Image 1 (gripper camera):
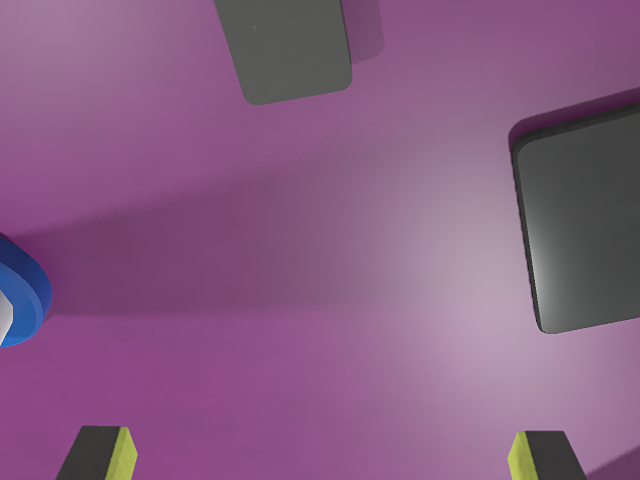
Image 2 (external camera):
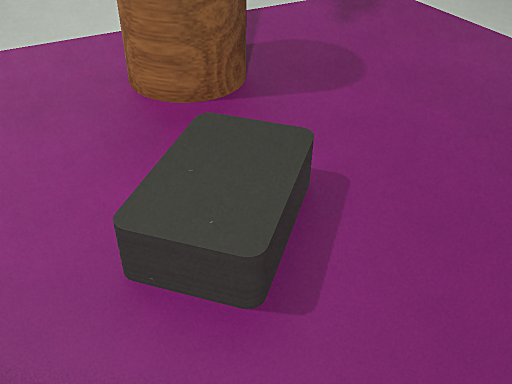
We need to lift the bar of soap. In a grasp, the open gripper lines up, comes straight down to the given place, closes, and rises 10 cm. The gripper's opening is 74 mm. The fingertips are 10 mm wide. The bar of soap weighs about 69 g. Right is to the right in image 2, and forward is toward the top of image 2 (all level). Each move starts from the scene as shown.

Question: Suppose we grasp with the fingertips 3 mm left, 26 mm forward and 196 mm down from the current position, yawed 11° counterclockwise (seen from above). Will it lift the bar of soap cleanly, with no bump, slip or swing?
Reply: Yes.

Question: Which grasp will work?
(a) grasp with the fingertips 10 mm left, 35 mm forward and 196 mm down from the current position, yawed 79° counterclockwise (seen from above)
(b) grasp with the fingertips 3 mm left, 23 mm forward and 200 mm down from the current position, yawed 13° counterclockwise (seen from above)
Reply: (b)

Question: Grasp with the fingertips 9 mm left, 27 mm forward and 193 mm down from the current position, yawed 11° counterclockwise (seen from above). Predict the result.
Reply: It's held firmly, and lifts cleanly.

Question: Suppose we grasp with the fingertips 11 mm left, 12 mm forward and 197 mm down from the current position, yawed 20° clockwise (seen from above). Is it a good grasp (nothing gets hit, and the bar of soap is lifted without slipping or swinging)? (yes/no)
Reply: yes

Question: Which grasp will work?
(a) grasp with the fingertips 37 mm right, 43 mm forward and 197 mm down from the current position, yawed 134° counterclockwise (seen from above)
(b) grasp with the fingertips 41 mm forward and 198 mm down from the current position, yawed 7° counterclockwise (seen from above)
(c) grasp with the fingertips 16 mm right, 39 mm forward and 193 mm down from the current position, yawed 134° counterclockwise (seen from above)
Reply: (b)

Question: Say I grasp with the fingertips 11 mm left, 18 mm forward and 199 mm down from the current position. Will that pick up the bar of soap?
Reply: Yes.
